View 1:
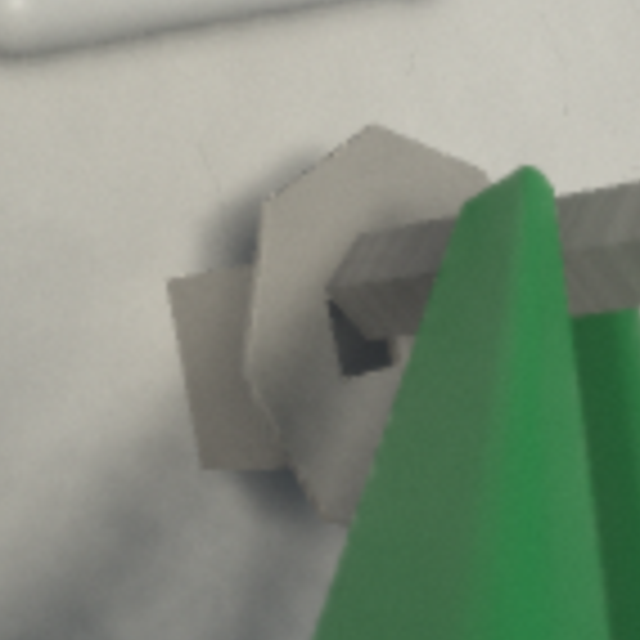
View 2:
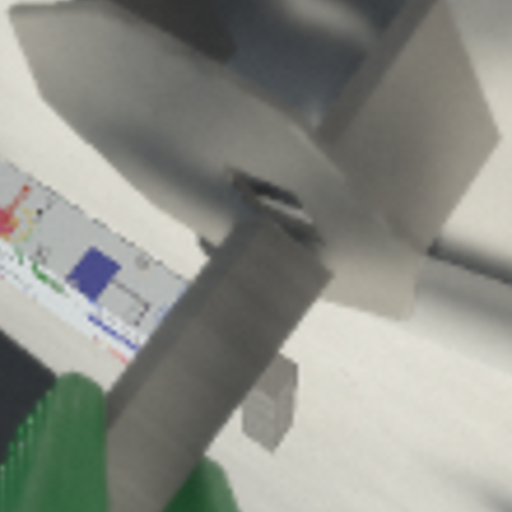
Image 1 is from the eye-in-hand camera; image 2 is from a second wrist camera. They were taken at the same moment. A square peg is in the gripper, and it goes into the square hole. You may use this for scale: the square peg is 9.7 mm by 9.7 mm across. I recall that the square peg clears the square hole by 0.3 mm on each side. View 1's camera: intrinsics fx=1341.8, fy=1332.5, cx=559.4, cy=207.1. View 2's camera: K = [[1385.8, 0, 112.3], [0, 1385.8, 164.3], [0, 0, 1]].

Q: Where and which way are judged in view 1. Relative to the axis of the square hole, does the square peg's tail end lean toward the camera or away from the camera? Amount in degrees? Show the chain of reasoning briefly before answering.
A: If it were straight, the square peg would be seen about 43° from end-on
It's seen about 45° from end-on
Its tail end leans 45 - 43 = 2° away from the camera, so its tip points toward the camera
Answer: 2° away
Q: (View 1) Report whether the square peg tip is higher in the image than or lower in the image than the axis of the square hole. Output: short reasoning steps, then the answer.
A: Tip at [363, 287], square hole at [365, 333]
Gap along the axis ≈ 1.9 mm
Pushed straight in, it lands at [353, 288]
Its miss has a component of 45.8 px up in the image
Scale that way ≈ 7.73 px/mm
Offset = 45.8 / 7.73 = 5.9 mm
Answer: higher
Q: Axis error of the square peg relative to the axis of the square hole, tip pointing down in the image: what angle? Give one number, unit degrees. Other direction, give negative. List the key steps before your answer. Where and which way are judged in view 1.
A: Tip at [363, 287]
30 mm back along its center line: [548, 258]
If it were straight, that would be at [542, 259]
The difference has a component of 0.9 px up in the image
At about 8.71 px/mm, that's 0.9 / 8.71 = 0.1 mm
Its tail end leans asin(0.1 / 30) = 0° that way
Answer: 0
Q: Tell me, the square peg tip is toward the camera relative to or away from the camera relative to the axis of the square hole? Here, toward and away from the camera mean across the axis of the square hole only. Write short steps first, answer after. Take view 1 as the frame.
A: View 1: tip at [363, 287], square hole at [365, 333]
View 2: tip at [285, 246], square hole at [272, 203]
Let g be the gap along the axis, d the offset away from view 1's camera, and s the offset downward in view 1
s ≈ -5.9 mm
In view 1 it looks 0.4 mm out along the axis: 0.68 g + 0.74 d + 0.02 s = 0.4
In view 2 it looks 3.1 mm out along the axis: 0.96 g + 0.15 d - 0.25 s = 3.1
Solving: g = 1.8 mm, d = -1.0 mm
Answer: toward
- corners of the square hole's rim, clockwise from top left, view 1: [327, 300], [386, 287], [400, 364], [342, 381]
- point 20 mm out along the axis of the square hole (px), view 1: [478, 319]
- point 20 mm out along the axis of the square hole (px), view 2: [167, 351]
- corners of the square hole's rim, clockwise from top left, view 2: [219, 162], [293, 193], [325, 244], [253, 212]
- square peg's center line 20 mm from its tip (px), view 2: [178, 390]
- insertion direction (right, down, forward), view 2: [0.58, -0.77, 0.25]
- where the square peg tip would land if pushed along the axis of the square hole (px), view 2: [294, 233]
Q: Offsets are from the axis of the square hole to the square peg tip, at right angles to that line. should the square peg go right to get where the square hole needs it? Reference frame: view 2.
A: no
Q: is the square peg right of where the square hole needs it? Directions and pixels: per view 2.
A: yes
